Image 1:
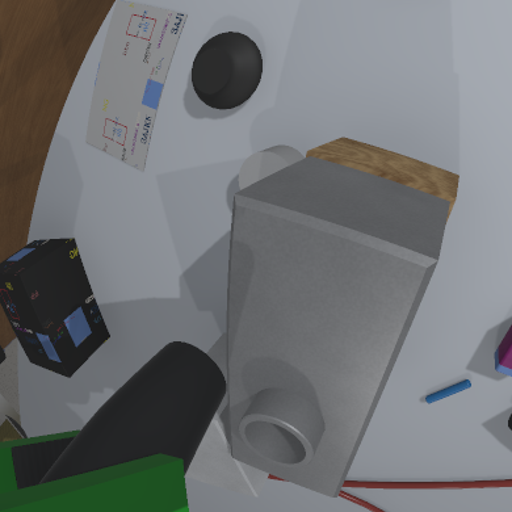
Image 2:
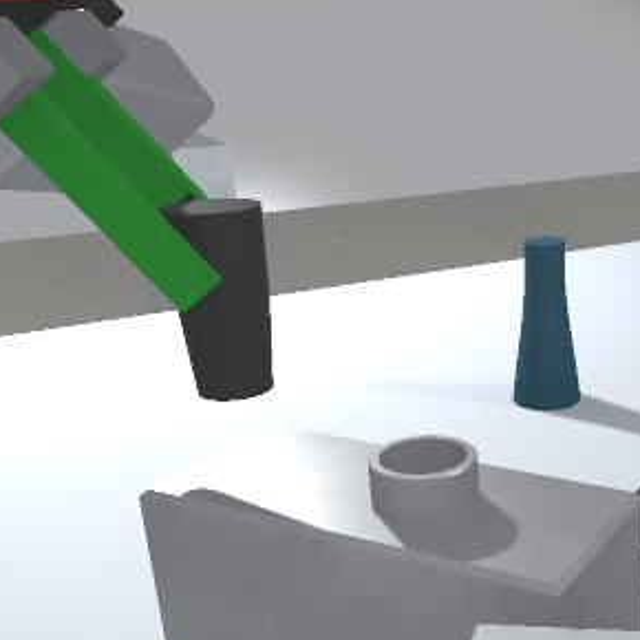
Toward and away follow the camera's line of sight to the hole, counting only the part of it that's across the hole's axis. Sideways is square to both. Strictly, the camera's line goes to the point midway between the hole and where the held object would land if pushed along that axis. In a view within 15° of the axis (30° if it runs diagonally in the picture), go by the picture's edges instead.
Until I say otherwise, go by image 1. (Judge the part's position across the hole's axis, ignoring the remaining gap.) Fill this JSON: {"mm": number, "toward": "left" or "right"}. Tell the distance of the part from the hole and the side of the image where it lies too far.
{"mm": 26, "toward": "left"}
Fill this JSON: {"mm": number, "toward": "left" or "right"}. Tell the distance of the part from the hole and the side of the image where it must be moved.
{"mm": 26, "toward": "right"}
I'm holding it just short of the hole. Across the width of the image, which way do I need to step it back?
To the right.
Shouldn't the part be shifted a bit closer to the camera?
No
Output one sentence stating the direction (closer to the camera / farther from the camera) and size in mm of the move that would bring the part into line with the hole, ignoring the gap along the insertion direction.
Move it 31 mm farther from the camera.
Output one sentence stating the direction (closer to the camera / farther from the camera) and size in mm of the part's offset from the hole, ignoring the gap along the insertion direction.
The part is 31 mm closer to the camera.
